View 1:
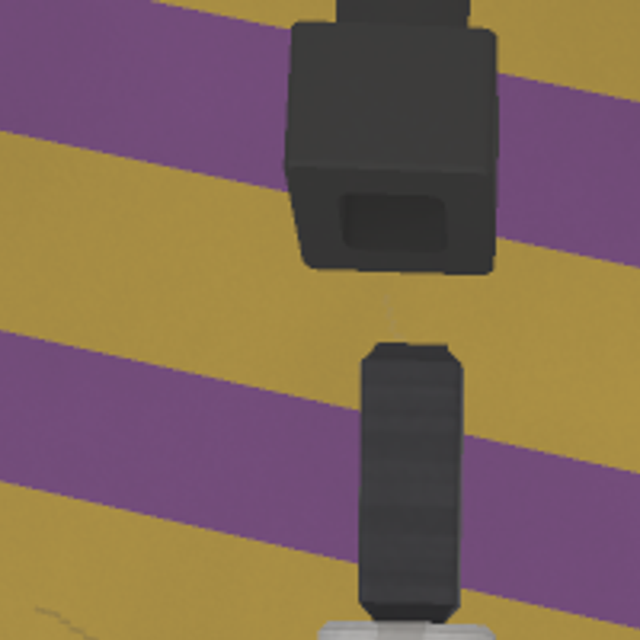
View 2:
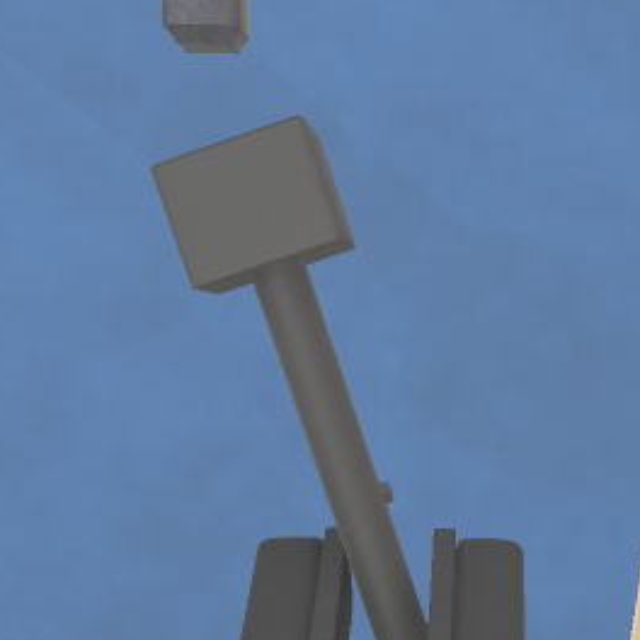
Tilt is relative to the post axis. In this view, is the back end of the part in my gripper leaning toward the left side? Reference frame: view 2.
No
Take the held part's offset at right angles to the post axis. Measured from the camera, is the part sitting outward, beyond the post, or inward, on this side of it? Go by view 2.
Inward
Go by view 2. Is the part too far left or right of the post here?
right
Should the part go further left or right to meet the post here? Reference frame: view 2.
left
